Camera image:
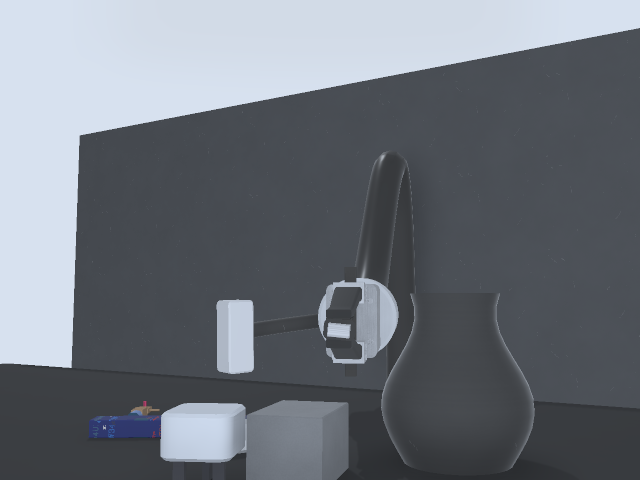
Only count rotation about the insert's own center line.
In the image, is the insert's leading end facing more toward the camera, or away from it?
Toward
